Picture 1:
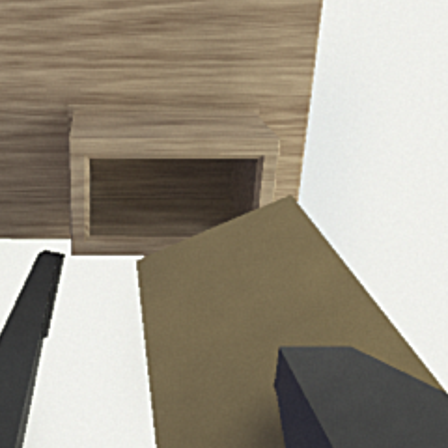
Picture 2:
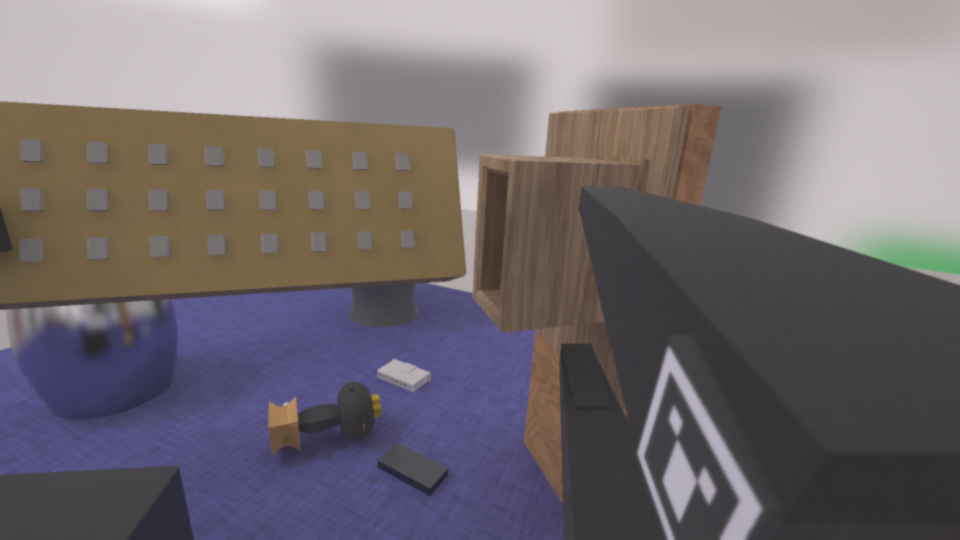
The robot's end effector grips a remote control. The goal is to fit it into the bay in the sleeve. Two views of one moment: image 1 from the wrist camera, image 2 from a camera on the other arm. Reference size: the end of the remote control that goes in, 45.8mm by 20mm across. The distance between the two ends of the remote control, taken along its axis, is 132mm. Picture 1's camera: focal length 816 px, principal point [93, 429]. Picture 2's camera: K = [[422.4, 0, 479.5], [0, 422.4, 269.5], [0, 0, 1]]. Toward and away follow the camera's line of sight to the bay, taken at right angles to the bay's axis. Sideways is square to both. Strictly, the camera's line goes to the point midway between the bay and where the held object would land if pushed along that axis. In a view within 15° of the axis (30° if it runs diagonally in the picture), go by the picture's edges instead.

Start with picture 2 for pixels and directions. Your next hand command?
Twist the remote control 24° clockwise, as seen from its back end. Move the remote control 11.0 mm toward the bottom of the picture and 14.7 mm away from the viewer. Then push it straight in.
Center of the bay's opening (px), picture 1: [171, 200]
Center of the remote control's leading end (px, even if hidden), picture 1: [223, 259]
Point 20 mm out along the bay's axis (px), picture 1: [177, 218]
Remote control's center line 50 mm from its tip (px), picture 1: [251, 328]
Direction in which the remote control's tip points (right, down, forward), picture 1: [0.01, -0.50, 0.86]
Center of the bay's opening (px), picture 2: [490, 240]
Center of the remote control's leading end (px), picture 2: [452, 208]
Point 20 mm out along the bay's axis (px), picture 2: [438, 241]
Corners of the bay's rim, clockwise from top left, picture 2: [483, 170], [506, 177], [496, 312], [476, 290]
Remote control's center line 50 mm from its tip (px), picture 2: [285, 209]
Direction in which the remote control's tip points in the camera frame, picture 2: [0.94, -0.05, 0.33]
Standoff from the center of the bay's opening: 18.3 mm
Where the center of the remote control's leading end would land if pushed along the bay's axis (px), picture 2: [504, 208]
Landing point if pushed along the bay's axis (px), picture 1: [215, 239]
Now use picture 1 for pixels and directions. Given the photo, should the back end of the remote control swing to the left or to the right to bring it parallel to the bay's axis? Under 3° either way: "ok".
ok
